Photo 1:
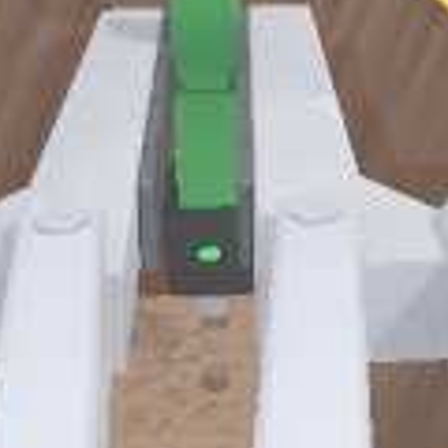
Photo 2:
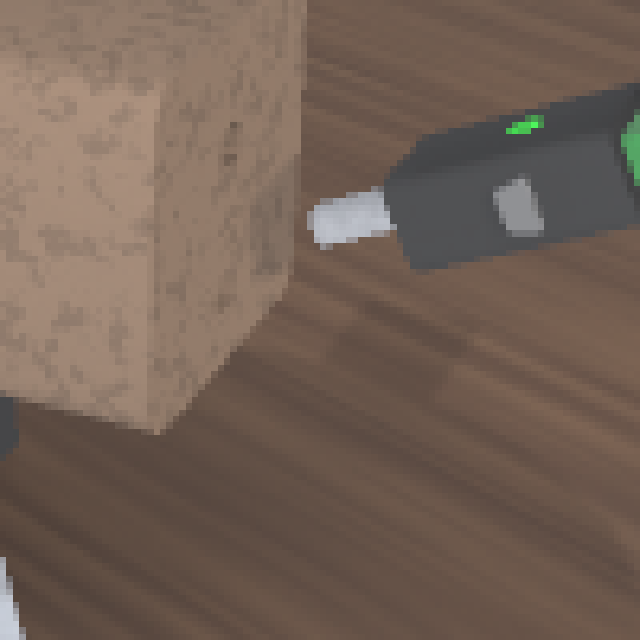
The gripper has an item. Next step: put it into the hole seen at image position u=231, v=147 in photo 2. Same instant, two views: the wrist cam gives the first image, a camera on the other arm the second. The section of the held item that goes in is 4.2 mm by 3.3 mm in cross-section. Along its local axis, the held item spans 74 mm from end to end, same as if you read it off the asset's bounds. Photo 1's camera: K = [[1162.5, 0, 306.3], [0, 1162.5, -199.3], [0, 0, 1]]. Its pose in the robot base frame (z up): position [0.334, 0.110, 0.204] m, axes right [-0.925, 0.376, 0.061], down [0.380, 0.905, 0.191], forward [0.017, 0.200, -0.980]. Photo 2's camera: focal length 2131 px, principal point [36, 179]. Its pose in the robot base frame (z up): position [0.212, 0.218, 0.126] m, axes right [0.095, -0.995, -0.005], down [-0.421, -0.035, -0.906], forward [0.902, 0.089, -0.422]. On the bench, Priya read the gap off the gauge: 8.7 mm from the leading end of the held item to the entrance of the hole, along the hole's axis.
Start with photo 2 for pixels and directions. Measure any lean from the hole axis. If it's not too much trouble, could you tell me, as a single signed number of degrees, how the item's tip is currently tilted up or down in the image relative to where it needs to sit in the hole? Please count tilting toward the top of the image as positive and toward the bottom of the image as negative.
-22°
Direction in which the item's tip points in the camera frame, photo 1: [-0.03, 0.80, 0.60]
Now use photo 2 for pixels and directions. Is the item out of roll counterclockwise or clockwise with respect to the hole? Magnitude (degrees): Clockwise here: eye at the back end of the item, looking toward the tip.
Hard to tell from this view: probably between 21 degrees clockwise and 13 degrees counterclockwise. A closer look or another angle would help.
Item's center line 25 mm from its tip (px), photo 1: [209, 207]
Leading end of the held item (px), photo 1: [212, 304]
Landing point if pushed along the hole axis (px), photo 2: [229, 207]
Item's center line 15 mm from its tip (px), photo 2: [480, 189]
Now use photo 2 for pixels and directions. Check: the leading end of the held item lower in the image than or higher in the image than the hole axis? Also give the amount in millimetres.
5.2 mm lower
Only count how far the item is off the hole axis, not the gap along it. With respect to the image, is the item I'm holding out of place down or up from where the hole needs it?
down
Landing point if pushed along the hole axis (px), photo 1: [213, 355]
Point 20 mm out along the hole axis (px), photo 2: [454, 191]
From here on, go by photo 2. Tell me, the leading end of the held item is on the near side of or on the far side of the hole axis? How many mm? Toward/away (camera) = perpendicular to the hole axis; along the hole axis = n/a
2.7 mm to the far side
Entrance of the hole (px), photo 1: [213, 381]
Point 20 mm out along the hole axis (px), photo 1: [210, 259]
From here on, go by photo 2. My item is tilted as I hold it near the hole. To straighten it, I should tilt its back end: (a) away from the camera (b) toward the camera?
a
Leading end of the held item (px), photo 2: [322, 227]
